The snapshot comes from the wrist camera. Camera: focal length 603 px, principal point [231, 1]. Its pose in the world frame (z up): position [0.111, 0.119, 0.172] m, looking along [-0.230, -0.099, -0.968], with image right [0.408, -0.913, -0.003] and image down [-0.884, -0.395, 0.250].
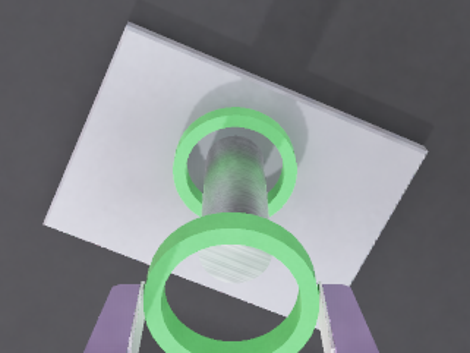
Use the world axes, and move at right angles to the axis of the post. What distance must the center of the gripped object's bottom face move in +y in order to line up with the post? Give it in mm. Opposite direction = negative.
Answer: -1
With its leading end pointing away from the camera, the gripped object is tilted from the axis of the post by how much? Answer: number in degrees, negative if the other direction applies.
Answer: 0
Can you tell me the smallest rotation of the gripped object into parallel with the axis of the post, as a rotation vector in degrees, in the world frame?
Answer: [0, 0, 0]
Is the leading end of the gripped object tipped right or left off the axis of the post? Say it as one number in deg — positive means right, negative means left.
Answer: 0
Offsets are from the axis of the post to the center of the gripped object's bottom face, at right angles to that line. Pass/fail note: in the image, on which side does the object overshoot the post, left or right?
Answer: Left
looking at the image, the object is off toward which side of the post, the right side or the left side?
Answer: the left side
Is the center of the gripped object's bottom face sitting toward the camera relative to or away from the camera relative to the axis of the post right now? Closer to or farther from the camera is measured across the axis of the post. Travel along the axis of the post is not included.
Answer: toward
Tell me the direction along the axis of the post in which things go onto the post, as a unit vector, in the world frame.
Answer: [0.00, 0.00, -1.00]
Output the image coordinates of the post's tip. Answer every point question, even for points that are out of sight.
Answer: [235, 251]
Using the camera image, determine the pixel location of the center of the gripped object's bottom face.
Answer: [231, 285]
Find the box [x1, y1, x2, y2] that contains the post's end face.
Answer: [198, 219, 272, 283]
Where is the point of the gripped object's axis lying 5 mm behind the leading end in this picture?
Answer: [231, 304]
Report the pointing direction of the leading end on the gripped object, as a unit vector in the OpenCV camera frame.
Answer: [0.01, -0.25, 0.97]
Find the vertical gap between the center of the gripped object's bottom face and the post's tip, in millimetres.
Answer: 11
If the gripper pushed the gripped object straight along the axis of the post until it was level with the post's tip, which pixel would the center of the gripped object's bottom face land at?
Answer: [231, 248]
